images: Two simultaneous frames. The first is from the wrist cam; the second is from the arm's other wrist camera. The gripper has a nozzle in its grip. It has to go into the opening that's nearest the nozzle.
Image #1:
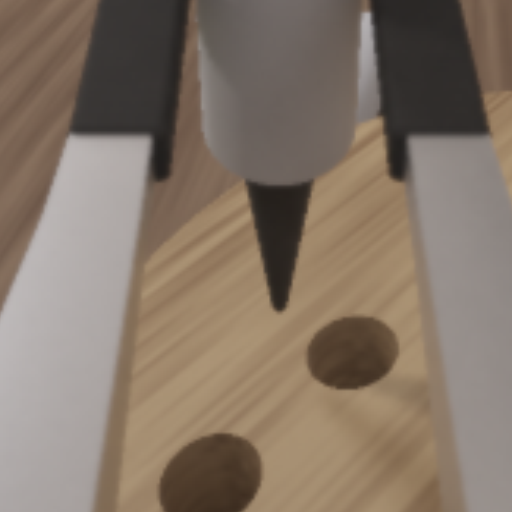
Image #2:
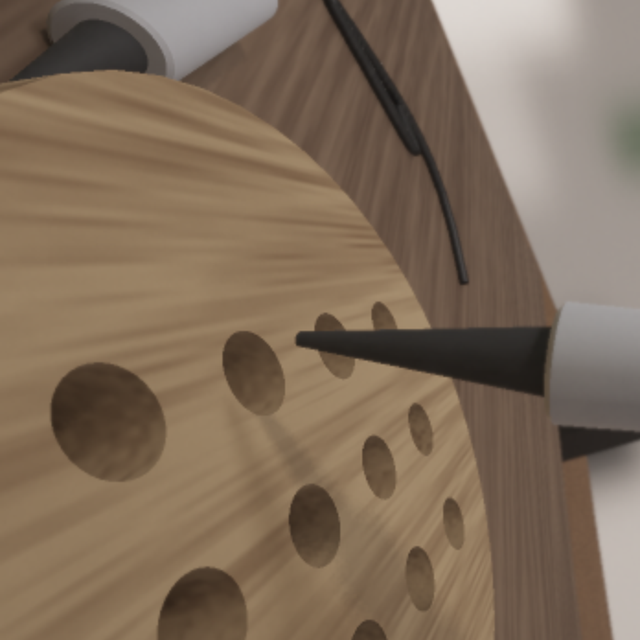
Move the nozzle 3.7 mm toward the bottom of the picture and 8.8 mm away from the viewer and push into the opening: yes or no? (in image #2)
No. Swing the nozzle's tail end 20 degrees toward the top of the picture and 3 degrees away from the viewer, pivoting on its tip. Then make that move, and slide it straight in.
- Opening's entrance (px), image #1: (352, 351)
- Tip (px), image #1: (279, 304)
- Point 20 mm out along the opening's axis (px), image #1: (330, 238)
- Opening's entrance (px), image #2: (256, 373)
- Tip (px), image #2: (299, 338)
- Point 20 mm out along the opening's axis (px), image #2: (383, 342)
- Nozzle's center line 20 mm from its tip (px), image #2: (438, 351)
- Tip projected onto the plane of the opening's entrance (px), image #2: (211, 359)
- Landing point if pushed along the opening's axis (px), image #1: (294, 374)
